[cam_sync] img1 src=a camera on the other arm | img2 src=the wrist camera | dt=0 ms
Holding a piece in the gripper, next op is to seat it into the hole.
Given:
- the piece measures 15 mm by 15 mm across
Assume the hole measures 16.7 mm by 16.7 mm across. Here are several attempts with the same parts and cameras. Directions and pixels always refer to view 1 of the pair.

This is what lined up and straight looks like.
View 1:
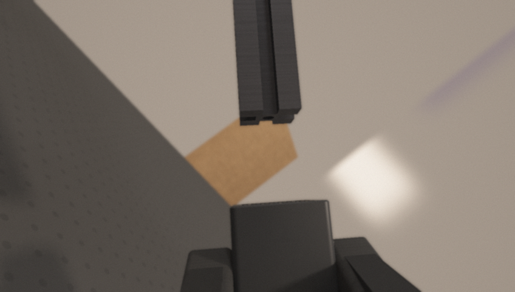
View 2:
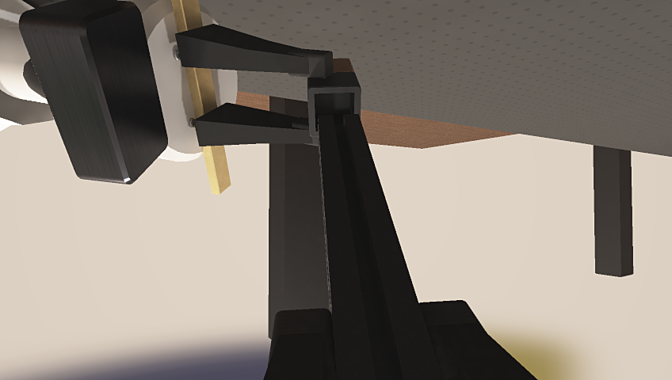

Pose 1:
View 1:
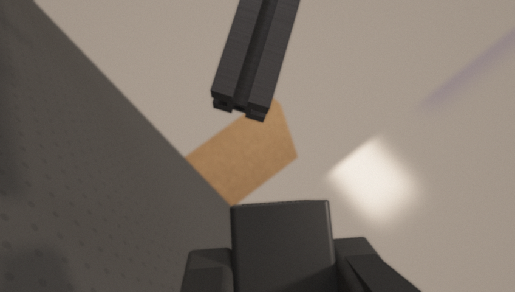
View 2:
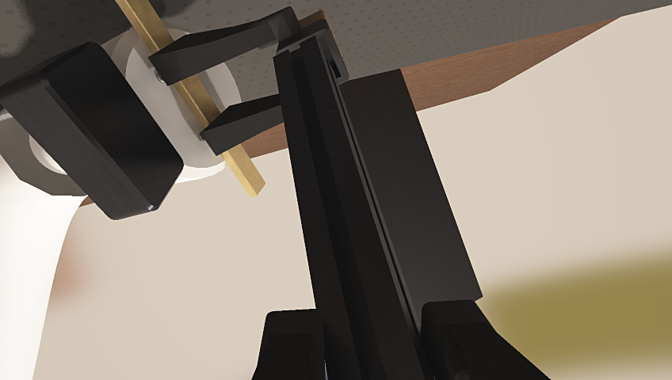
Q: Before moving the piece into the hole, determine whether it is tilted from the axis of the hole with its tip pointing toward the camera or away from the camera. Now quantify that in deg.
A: toward, 1°
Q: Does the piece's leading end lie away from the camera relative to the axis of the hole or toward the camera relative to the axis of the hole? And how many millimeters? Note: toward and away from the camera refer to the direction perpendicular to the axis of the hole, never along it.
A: toward, 0.6 mm
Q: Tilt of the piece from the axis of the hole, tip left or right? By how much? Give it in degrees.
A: left, 19°
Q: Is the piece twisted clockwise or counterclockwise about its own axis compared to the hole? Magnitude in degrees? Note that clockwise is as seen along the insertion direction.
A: counterclockwise, 2°
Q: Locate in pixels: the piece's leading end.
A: (239, 108)
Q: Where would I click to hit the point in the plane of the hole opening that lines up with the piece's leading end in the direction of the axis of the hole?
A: (244, 204)

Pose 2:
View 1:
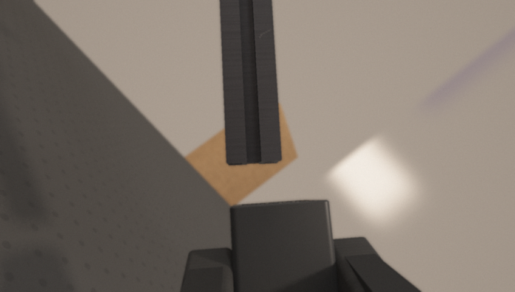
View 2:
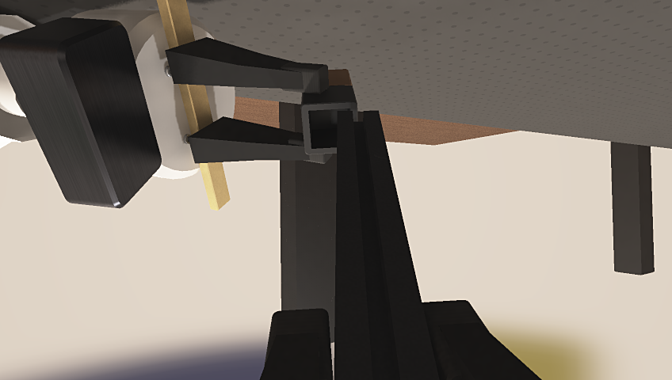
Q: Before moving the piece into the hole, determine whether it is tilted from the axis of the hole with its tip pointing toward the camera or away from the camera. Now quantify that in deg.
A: away, 3°
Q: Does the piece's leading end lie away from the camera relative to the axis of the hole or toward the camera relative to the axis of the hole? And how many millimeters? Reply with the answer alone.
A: away, 9.6 mm
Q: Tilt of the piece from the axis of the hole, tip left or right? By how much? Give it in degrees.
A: left, 1°
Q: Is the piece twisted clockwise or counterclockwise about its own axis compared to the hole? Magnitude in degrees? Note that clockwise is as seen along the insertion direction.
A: clockwise, 2°
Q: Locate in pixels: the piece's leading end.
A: (253, 163)
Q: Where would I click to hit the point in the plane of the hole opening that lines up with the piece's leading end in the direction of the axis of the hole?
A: (256, 203)

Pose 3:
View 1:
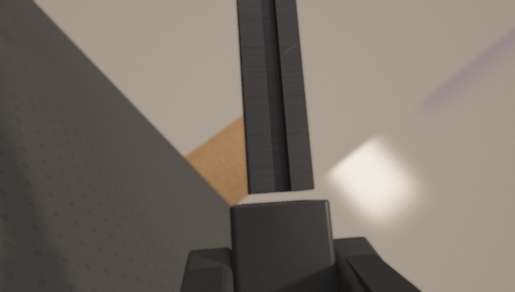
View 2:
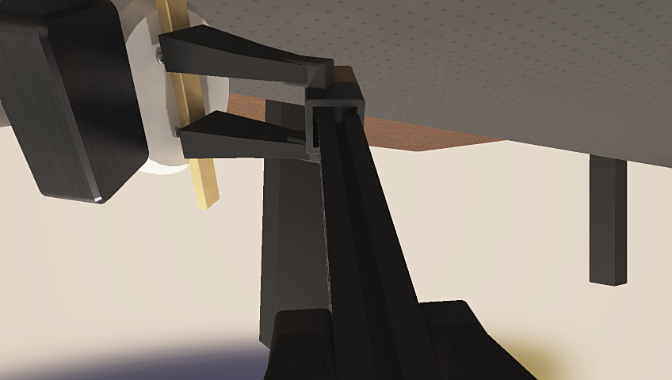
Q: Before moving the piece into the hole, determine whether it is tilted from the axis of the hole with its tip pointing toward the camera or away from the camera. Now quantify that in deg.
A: 0°
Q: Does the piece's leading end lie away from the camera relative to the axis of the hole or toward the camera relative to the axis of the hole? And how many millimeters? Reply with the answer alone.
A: away, 1.3 mm
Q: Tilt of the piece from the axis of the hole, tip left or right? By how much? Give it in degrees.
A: 0°
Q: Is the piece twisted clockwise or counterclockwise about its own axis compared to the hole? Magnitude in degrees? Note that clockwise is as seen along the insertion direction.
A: counterclockwise, 1°
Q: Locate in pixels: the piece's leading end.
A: (278, 192)
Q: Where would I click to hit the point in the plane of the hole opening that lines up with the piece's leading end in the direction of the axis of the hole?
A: (279, 201)

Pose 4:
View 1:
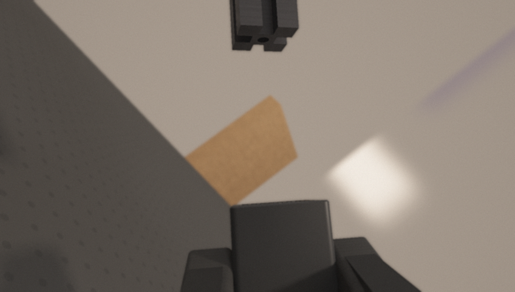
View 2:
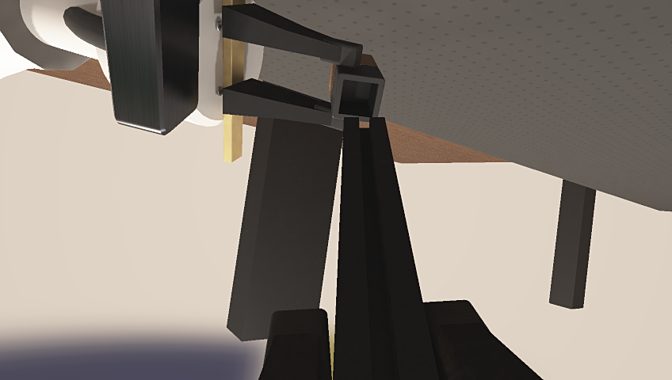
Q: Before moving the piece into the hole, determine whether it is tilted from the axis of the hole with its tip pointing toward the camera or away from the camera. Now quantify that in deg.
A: away, 5°
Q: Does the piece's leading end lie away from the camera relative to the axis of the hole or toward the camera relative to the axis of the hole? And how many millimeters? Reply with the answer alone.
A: toward, 2.1 mm
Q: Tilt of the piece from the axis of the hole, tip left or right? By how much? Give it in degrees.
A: left, 1°
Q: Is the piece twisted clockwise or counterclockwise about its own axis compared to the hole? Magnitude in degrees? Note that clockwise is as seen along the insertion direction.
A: counterclockwise, 9°
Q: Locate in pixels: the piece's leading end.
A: (263, 39)
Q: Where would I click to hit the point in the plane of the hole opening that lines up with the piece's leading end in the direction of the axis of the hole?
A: (275, 202)

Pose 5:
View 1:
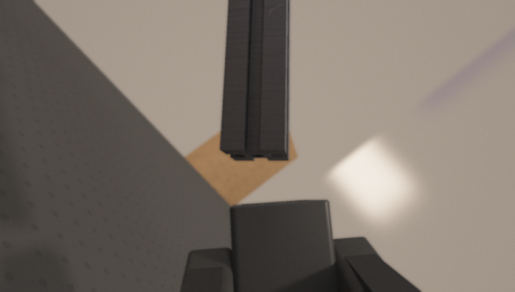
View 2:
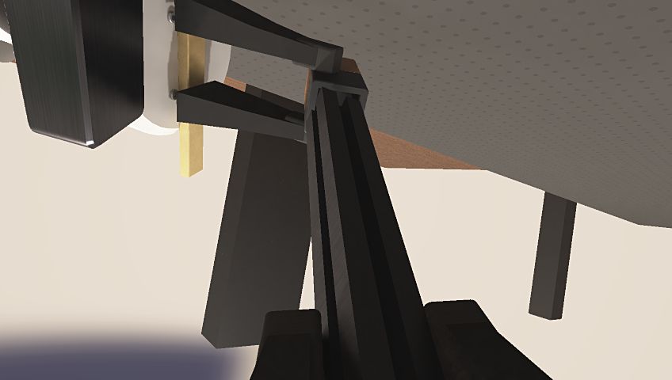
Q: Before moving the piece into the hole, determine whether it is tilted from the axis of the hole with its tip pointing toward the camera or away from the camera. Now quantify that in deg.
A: toward, 3°
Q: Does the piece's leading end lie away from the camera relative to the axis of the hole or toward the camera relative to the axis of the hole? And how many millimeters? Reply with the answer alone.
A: toward, 3.1 mm
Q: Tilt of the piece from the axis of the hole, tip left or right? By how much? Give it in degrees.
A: left, 5°
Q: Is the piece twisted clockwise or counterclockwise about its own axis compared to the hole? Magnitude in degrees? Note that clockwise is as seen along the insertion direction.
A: clockwise, 13°
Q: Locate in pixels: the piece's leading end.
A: (257, 155)
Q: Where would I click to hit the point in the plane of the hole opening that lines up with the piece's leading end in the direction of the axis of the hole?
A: (260, 203)
